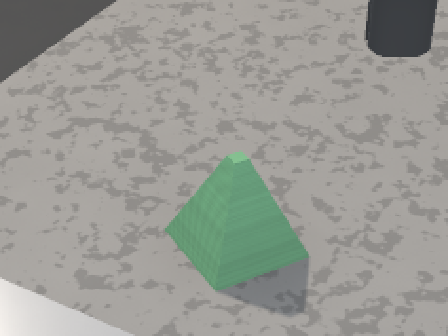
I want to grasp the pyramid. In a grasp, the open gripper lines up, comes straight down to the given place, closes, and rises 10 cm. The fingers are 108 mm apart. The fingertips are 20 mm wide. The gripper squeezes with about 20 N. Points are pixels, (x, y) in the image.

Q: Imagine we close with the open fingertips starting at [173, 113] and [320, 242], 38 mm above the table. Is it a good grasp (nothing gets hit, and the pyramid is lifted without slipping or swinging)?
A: Yes
